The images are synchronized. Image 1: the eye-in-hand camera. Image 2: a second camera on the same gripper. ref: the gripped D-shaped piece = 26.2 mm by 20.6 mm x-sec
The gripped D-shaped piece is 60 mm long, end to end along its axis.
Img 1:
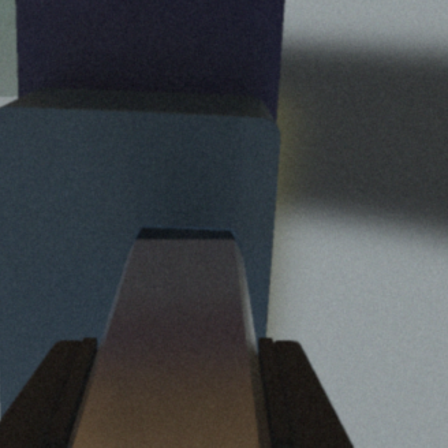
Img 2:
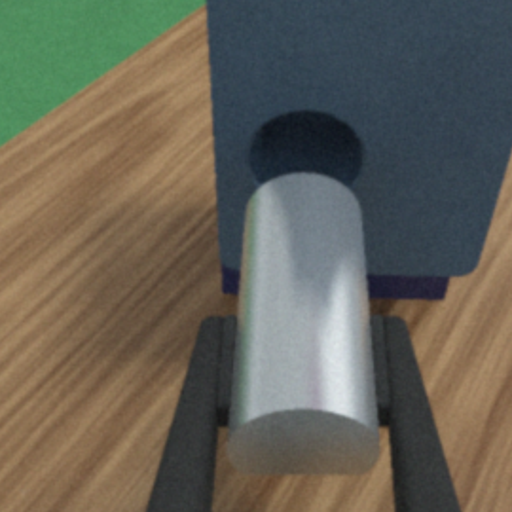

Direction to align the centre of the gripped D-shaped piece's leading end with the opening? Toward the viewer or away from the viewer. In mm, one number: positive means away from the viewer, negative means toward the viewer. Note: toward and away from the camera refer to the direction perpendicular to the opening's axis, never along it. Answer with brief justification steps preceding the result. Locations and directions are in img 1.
Img 1: leading end at (185, 271), opening at (185, 259)
Img 2: leading end at (303, 219), opening at (305, 161)
Let g be the gap along the axis, d the offset away from img 1's camera, and s the offset to the right in img 1
s ≈ 0.2 mm
In img 1 it looks 2.5 mm out along the axis: 0.44 g + 0.9 d = 2.5
In img 2 it looks 12.8 mm out along the axis: 0.6 g - 0.8 d - 0.07 s = 12.8
Solving: g = 15.2 mm, d = -4.6 mm
=> +4.6
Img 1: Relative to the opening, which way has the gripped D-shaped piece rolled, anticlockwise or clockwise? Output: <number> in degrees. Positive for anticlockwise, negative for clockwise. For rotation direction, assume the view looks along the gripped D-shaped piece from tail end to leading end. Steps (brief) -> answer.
Across its leading end, its midline runs from (126, 271) to (244, 271)
Matched to the opening, that would run from (126, 269) to (244, 273)
So it's rolled about 2° anticlockwise
=> +2
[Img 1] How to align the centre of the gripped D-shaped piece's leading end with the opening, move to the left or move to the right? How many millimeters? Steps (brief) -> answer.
Leading end at (185, 271), opening at (185, 259)
Gap along the axis ≈ 15.1 mm
Pushed straight in, it lands at (187, 242)
Its miss has a component of 0.8 px to the right
Scale that way ≈ 4.01 px/mm
Offset = 0.8 / 4.01 = 0.2 mm
=> left, 0.2 mm
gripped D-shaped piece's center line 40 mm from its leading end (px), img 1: (175, 399)
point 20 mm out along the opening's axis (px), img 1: (181, 302)
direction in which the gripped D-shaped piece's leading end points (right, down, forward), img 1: [0.00, -0.20, 0.98]
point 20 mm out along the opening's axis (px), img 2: (306, 217)
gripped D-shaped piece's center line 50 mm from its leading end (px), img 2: (303, 402)
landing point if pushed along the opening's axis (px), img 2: (303, 177)
